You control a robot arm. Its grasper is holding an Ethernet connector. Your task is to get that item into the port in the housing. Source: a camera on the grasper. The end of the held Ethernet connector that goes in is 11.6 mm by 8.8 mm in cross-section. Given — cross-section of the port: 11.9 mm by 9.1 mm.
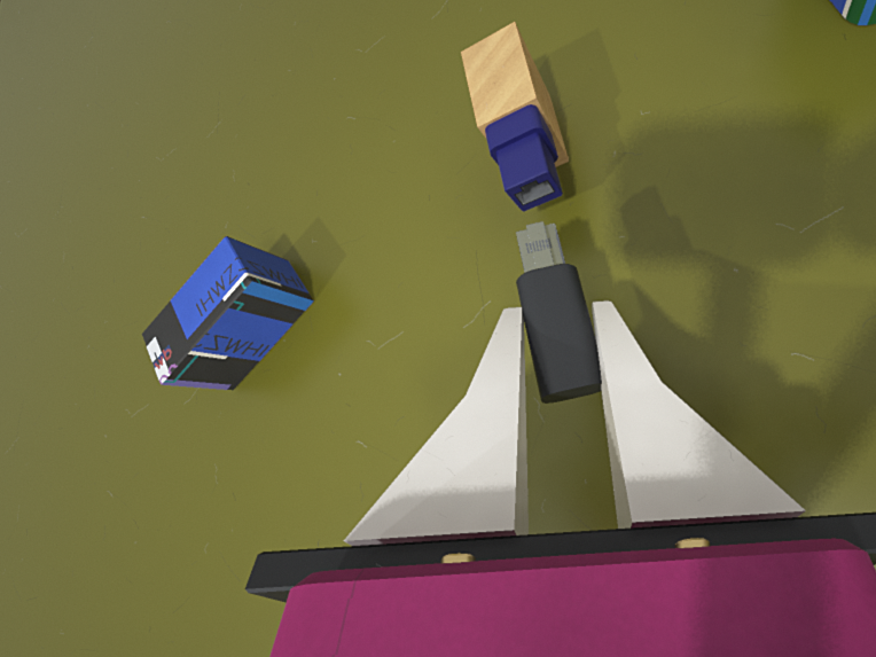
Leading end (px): [536, 233]
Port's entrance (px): [534, 193]
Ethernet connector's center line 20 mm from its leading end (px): [550, 293]
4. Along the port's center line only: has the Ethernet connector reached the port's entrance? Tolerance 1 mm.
No
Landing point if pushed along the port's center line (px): [520, 167]
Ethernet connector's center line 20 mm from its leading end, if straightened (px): [551, 294]
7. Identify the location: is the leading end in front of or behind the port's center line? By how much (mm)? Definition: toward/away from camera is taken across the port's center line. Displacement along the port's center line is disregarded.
14 mm in front
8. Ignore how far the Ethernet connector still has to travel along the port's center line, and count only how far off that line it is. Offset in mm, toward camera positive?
14 mm
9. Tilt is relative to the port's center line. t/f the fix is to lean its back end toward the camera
false
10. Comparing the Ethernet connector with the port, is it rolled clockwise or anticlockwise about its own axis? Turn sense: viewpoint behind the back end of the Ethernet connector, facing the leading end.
Clockwise
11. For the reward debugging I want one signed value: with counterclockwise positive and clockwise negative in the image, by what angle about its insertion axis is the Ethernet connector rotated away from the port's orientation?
-17°
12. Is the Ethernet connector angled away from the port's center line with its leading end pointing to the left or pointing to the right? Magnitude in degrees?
1 degree right
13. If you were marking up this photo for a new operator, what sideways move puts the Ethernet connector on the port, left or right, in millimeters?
Right, 3 mm
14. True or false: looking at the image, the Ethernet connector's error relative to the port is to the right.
False
